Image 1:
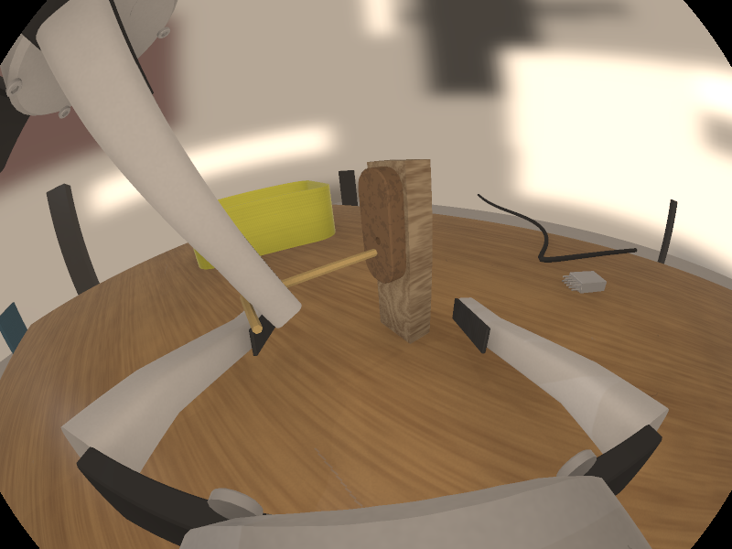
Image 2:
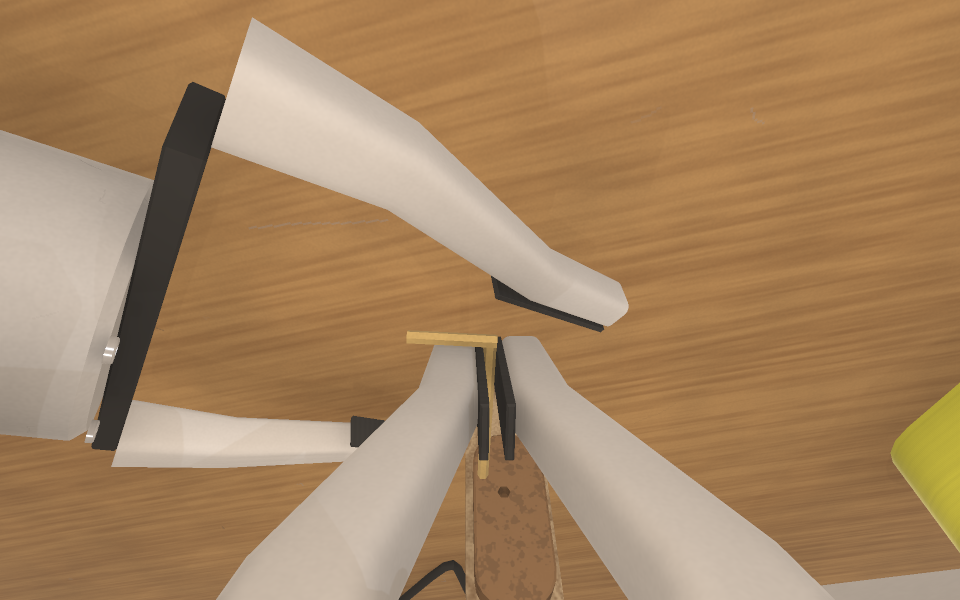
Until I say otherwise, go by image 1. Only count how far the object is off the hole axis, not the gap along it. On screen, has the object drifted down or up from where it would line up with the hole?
Down
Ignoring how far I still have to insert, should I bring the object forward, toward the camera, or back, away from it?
I should bring it back.
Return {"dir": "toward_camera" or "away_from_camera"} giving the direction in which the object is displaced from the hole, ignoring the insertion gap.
{"dir": "toward_camera"}
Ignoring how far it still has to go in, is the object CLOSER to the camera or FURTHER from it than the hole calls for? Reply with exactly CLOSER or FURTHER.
CLOSER
